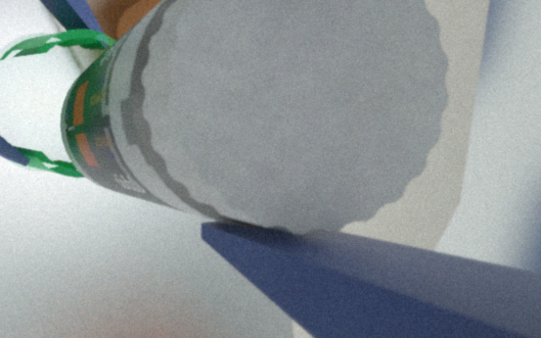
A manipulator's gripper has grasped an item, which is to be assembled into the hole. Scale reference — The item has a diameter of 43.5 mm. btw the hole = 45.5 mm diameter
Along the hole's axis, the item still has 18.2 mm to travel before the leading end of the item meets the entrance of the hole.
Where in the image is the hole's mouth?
(85, 104)
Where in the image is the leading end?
(126, 124)
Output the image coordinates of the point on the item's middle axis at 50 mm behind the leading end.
(182, 111)
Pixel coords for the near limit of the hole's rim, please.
(26, 100)
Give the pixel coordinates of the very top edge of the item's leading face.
(129, 62)
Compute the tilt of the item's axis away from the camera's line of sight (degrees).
15 degrees
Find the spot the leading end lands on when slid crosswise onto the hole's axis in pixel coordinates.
(116, 105)
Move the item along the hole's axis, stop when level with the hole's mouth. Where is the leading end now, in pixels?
(95, 121)
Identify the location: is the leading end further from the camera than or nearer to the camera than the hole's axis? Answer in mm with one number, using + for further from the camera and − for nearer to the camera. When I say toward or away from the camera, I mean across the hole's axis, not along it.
+4.5
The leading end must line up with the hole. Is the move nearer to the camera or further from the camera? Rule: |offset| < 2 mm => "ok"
nearer
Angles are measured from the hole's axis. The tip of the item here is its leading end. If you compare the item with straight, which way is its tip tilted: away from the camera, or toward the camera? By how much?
Away from the camera, 22 degrees
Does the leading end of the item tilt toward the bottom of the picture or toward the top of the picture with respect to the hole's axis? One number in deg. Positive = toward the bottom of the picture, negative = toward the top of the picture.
+5
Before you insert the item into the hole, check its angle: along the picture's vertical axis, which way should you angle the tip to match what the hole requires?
Up
